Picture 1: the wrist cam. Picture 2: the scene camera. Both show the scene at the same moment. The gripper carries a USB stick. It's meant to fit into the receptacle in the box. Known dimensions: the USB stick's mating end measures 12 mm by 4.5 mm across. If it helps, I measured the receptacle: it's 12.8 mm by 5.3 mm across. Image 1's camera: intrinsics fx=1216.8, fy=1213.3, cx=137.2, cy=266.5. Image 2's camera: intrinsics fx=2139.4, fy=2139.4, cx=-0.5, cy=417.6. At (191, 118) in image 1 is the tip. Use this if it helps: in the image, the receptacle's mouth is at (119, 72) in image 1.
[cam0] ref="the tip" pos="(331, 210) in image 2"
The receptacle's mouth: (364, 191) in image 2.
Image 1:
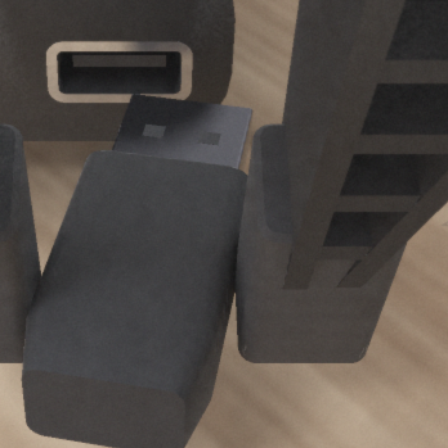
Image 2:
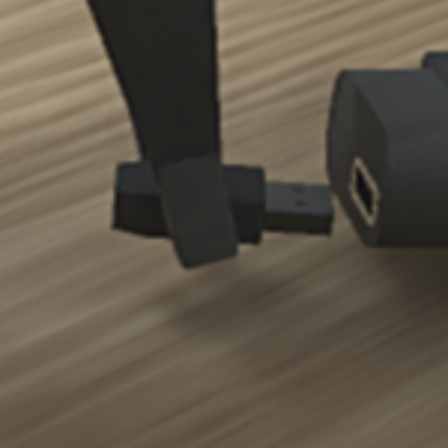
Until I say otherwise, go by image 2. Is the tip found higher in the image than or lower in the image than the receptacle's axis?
Lower
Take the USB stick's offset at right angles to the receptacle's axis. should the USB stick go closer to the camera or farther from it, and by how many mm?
farther from the camera, 6.4 mm
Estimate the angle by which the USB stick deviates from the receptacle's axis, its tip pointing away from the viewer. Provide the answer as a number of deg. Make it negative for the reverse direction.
-11
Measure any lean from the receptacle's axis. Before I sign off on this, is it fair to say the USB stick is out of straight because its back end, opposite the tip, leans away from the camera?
Yes
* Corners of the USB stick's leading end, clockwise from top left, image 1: (131, 92), (253, 107), (250, 143), (132, 128)
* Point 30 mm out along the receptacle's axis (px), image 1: (115, 269)
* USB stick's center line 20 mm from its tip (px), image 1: (151, 254)
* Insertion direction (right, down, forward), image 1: [0.00, -0.68, 0.73]
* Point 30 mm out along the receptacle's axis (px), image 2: (199, 192)
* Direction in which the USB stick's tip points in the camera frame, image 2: [1.00, 0.07, -0.06]
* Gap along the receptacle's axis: 7.9 mm
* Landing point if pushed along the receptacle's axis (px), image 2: (375, 210)
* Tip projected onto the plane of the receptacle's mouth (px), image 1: (189, 73)
